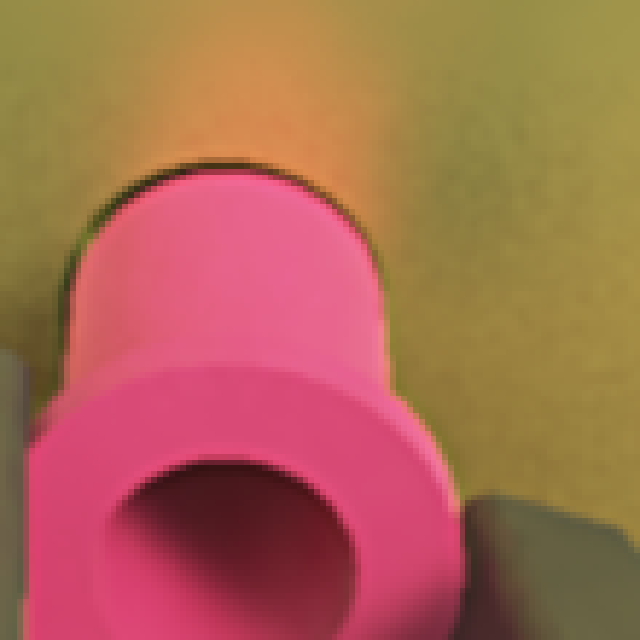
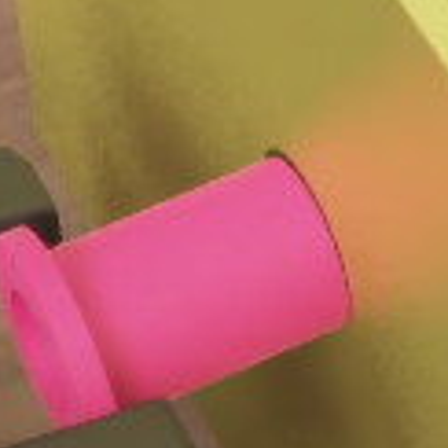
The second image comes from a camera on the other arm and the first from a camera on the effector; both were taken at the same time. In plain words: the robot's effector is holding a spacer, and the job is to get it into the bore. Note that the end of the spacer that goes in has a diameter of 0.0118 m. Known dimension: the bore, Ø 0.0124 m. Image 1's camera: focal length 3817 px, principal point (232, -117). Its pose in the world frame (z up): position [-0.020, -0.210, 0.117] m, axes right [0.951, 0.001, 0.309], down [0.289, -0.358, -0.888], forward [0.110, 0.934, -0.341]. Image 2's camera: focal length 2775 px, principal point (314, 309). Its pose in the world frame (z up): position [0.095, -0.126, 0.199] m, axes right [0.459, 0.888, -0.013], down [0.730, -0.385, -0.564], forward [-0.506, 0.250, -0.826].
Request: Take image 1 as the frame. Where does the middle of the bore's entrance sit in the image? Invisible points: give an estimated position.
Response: (222, 306)
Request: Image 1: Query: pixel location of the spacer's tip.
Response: (227, 313)
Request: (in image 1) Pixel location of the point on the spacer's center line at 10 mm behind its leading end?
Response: (226, 443)
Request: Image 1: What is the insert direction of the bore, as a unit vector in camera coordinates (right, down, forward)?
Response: [0.00, -0.36, 0.93]
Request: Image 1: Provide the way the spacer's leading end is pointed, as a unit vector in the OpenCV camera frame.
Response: [0.00, -0.36, 0.93]
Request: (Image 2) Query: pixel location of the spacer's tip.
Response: (306, 241)
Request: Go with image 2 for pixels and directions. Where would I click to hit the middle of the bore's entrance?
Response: (306, 236)
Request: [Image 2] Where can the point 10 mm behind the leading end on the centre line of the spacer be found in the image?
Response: (166, 301)
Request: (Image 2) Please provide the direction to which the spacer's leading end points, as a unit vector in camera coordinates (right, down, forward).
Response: [0.89, -0.38, 0.25]
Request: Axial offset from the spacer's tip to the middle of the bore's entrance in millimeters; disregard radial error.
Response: 0.2 mm
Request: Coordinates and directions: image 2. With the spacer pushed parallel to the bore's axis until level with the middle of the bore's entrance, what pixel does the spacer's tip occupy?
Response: (308, 240)
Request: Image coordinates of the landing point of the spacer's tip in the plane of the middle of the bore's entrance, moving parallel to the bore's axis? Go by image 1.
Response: (227, 311)
